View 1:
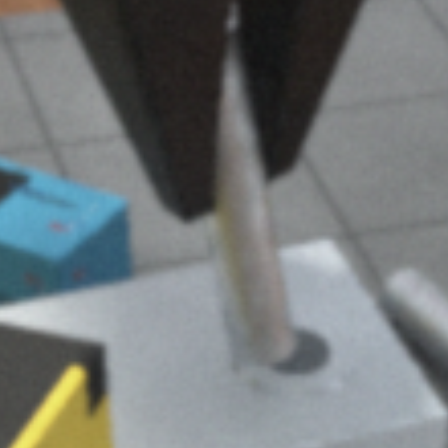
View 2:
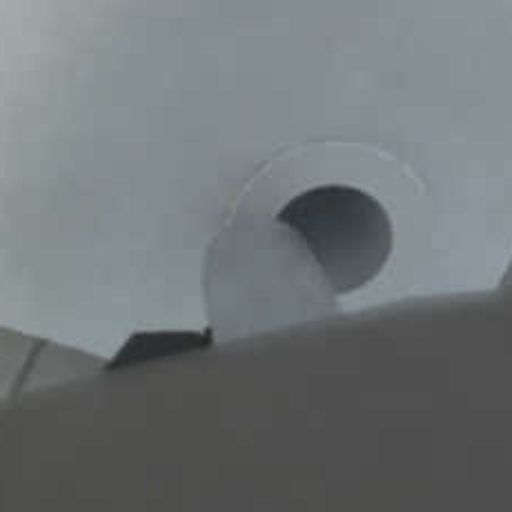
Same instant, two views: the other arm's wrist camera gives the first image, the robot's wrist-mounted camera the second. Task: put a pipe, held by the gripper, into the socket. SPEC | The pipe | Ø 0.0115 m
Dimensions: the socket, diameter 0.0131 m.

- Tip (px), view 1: [263, 349]
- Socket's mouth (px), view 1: [294, 350]
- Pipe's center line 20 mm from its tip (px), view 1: [243, 246]
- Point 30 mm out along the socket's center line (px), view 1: [300, 212]
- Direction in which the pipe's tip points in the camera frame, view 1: [0.11, 0.79, 0.61]
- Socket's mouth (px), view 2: [330, 241]
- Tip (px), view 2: [257, 272]
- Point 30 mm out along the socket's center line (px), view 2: [387, 409]
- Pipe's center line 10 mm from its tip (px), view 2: [266, 298]
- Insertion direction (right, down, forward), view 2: [-0.03, -0.41, 0.91]
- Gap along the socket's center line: 5.3 mm
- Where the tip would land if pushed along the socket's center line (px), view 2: [252, 248]
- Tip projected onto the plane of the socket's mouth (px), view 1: [262, 372]
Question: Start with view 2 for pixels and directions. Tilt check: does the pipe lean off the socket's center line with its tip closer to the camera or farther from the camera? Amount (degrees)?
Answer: 15° farther
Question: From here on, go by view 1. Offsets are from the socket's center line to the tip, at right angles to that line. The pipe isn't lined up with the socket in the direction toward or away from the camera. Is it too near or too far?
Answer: Too near
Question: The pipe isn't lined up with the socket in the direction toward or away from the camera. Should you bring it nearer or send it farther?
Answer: Farther
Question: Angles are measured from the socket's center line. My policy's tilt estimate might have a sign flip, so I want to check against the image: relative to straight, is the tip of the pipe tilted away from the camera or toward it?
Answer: The tip is tilted toward the camera.
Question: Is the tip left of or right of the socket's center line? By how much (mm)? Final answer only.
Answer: 5.4 mm left
